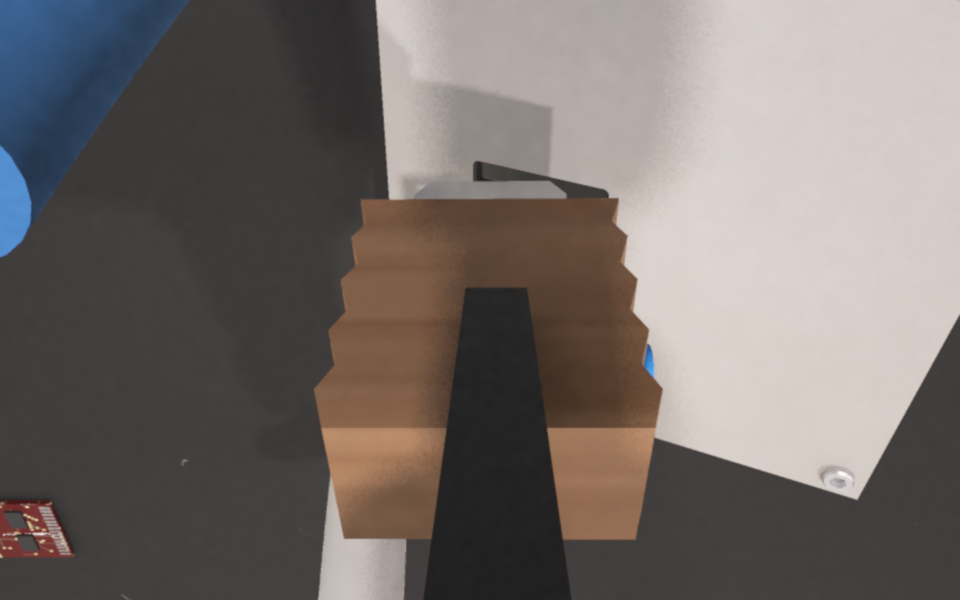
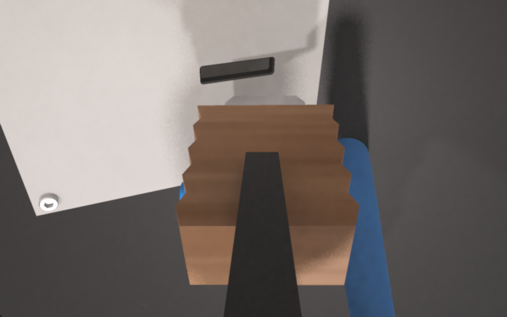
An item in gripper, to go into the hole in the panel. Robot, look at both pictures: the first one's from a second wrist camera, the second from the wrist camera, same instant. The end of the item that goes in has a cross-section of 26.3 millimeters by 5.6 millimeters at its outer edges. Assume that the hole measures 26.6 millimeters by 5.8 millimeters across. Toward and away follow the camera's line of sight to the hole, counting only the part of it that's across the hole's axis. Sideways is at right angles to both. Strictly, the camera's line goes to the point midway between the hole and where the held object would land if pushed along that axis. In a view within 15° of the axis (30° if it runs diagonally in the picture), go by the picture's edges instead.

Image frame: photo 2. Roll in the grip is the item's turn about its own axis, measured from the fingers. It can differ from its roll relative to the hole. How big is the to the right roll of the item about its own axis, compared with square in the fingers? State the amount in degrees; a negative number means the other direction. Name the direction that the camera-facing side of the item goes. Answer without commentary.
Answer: 0

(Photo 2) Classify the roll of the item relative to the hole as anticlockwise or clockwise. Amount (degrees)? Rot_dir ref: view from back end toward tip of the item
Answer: 2 deg anticlockwise

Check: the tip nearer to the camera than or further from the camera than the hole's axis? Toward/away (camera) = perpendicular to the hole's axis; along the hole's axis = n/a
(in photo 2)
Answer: further

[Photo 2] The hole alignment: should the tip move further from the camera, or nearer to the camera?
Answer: nearer

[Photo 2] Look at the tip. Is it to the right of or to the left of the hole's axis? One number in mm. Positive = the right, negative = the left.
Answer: 0.6

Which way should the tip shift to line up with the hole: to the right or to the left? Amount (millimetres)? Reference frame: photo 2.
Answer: 0.6 mm left
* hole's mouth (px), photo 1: [538, 189]
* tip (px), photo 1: [490, 192]
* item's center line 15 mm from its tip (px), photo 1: [490, 239]
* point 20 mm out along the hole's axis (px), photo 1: [502, 247]
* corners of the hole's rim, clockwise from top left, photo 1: [475, 162], [606, 192], [603, 217], [475, 187]
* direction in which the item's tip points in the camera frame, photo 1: [0.01, -0.63, 0.78]
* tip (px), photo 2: [264, 101]
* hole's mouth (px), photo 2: [238, 70]
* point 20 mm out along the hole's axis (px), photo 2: [258, 96]
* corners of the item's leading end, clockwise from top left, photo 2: [232, 95], [297, 95], [296, 107], [233, 107]
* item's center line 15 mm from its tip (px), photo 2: [265, 126]
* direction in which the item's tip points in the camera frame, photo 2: [0.01, -0.63, 0.78]
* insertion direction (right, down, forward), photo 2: [-0.35, -0.56, 0.75]
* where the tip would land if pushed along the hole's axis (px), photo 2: [251, 84]
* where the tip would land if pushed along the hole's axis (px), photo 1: [515, 156]
